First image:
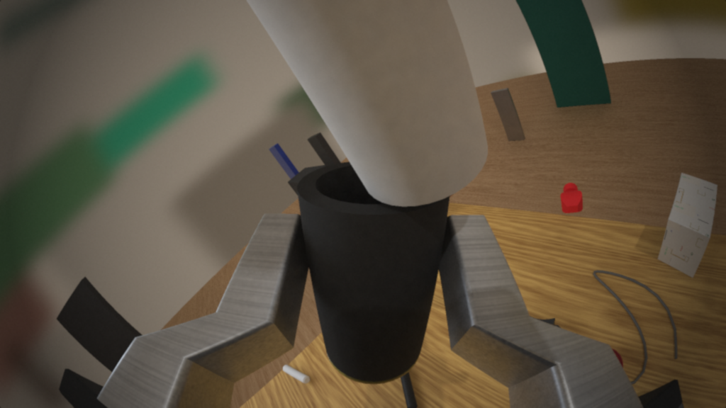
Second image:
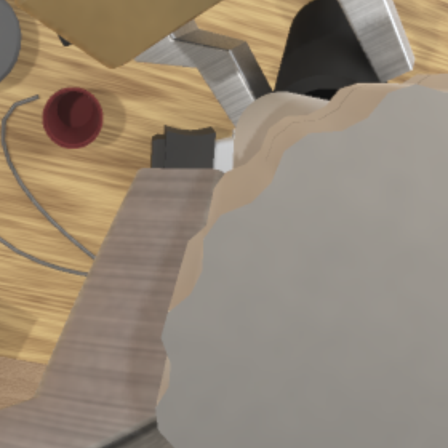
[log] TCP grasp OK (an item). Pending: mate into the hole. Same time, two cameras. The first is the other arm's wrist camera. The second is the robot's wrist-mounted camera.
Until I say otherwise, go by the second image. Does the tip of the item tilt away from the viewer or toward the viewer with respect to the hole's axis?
away

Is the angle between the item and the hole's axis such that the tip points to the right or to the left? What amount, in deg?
left, 7°

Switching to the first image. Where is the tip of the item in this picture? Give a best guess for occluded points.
(424, 160)

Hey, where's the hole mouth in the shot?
(373, 179)

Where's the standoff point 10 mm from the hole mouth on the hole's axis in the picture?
(373, 127)

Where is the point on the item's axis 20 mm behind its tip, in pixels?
(374, 45)

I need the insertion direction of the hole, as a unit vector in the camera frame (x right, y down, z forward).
[0.02, 0.91, 0.42]

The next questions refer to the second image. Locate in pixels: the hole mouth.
(328, 130)

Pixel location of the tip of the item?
(281, 139)

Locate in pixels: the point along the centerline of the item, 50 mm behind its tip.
(309, 175)

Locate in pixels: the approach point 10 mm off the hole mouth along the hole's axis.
(326, 156)

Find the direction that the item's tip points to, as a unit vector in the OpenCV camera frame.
[-0.15, -0.10, 0.98]

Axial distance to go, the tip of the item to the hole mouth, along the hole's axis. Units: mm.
5.3 mm

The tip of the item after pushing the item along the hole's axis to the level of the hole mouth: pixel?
(284, 126)

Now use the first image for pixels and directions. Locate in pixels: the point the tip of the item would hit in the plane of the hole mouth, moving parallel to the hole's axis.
(422, 191)

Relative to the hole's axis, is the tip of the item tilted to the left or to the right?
right

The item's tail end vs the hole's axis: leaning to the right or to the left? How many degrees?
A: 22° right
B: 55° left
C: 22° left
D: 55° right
C
